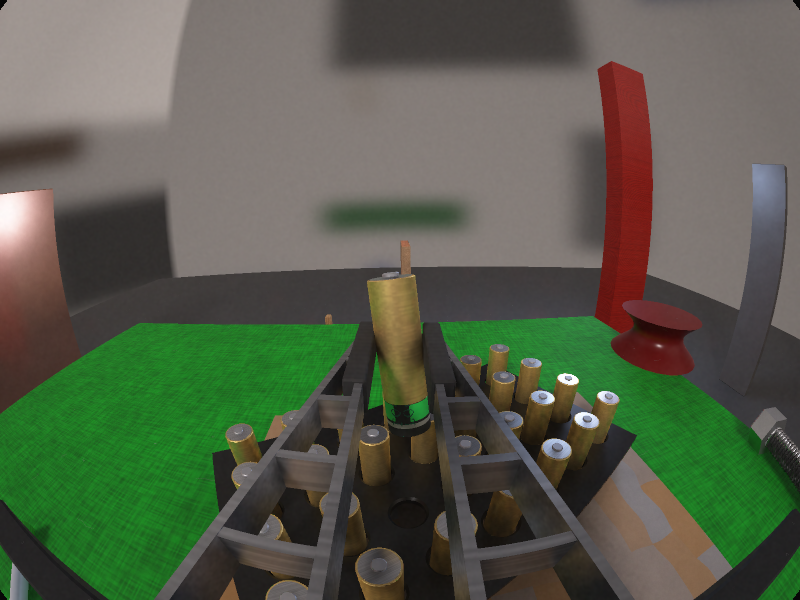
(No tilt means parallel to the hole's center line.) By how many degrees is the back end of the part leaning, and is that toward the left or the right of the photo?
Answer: 6.1°, toward the left.

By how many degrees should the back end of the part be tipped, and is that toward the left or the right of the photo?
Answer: 6.1°, toward the right.

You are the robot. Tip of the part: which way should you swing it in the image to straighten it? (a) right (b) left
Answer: b

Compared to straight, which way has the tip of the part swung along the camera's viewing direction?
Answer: Toward the camera

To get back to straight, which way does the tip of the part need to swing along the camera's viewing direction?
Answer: Away from the camera
